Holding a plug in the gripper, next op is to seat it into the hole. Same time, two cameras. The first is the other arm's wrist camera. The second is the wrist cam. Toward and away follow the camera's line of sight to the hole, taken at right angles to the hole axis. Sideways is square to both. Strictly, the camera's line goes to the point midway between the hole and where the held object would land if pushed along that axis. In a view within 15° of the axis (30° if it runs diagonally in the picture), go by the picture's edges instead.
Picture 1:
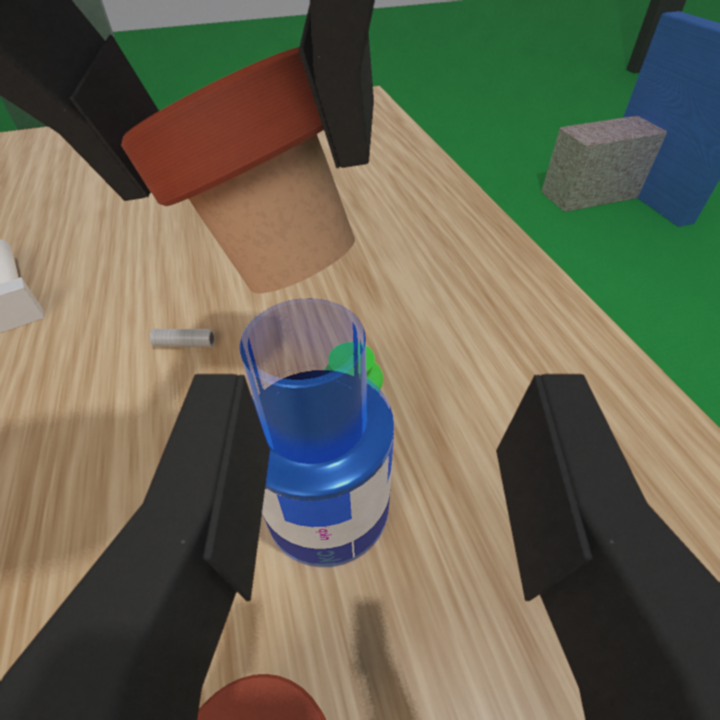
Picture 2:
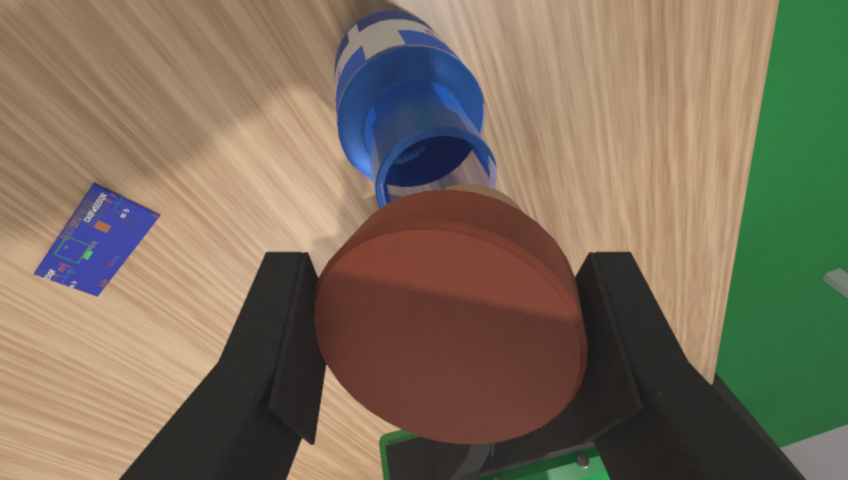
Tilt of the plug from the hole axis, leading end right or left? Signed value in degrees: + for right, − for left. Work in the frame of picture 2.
18
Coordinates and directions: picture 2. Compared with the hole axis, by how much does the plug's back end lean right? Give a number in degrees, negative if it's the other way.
-18
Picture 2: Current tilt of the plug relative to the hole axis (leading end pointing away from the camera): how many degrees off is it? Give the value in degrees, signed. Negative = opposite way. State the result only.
21
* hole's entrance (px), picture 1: (302, 338)
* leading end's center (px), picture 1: (301, 262)
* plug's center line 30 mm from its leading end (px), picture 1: (236, 134)
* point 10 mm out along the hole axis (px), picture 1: (298, 310)
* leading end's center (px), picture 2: (470, 240)
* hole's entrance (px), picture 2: (437, 186)
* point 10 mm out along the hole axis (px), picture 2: (445, 206)
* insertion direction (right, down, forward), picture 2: [-0.19, -0.63, 0.76]
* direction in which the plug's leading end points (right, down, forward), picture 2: [0.23, -0.44, 0.87]
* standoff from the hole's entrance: 25.2 mm
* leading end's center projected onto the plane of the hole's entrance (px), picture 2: (446, 184)
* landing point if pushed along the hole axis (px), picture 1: (311, 337)
